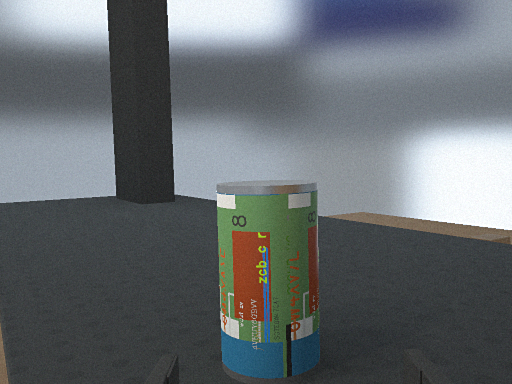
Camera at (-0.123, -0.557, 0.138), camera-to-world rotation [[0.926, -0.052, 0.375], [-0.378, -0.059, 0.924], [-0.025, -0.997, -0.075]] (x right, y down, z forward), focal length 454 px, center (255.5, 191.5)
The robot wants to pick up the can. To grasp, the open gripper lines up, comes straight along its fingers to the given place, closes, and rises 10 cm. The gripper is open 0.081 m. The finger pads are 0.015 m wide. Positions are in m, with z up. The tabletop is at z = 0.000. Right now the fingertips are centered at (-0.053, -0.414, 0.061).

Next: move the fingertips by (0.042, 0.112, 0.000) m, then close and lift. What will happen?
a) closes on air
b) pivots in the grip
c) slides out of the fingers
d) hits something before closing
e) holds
c

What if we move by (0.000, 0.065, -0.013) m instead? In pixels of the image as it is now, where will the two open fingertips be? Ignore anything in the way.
(151, 344) and (314, 340)

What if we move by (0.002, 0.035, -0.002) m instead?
(165, 342) and (352, 338)
